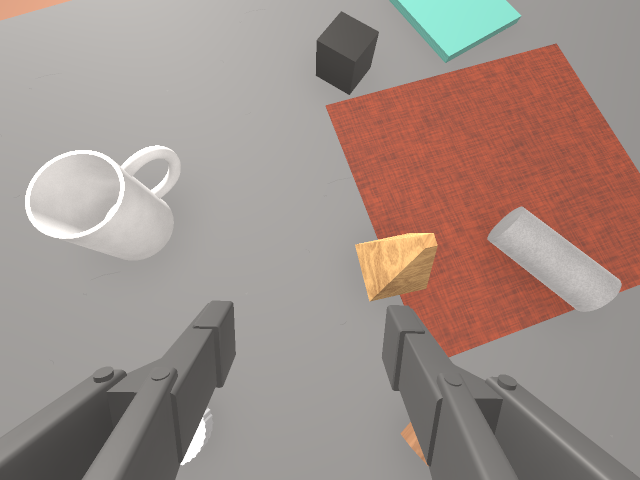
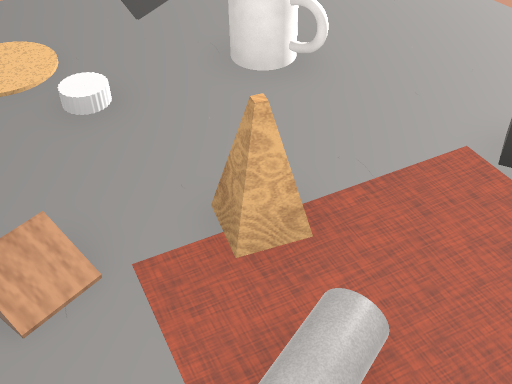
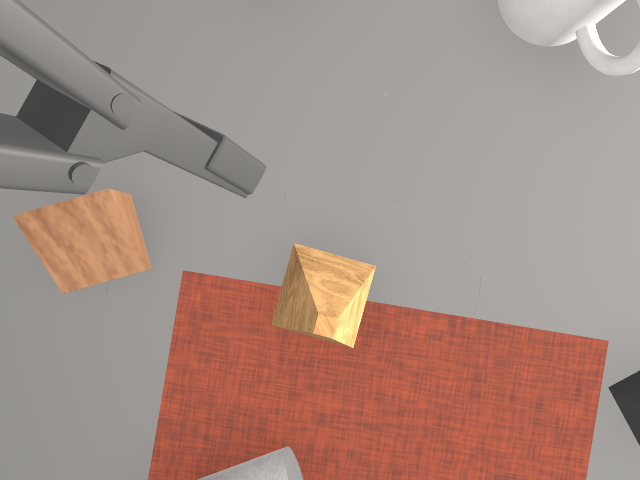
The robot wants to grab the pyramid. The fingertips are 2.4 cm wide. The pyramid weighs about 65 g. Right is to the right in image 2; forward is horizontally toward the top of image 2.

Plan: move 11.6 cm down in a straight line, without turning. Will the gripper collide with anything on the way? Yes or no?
No
